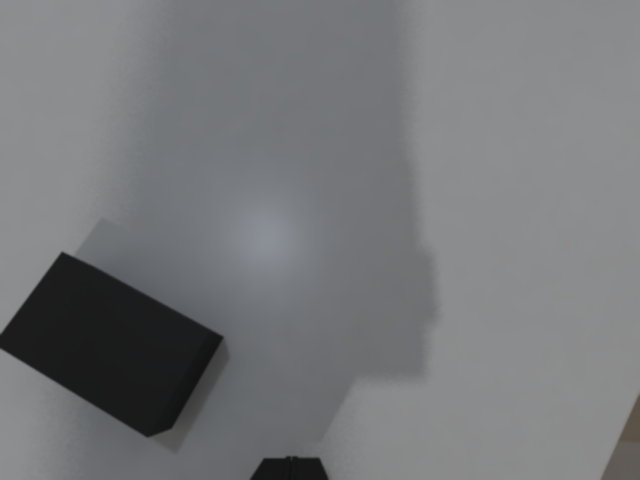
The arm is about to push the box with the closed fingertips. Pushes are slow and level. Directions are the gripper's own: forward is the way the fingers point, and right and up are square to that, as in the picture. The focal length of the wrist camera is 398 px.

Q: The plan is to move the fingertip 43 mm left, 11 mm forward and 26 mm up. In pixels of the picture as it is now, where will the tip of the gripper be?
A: (166, 380)

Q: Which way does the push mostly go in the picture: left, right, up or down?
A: left

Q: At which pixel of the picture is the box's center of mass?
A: (116, 340)

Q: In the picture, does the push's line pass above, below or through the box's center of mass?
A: Through it

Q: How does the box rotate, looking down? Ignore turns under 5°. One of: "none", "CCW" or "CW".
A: none

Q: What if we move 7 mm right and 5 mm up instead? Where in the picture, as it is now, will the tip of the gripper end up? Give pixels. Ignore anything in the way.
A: (314, 455)

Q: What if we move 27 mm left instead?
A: (208, 472)
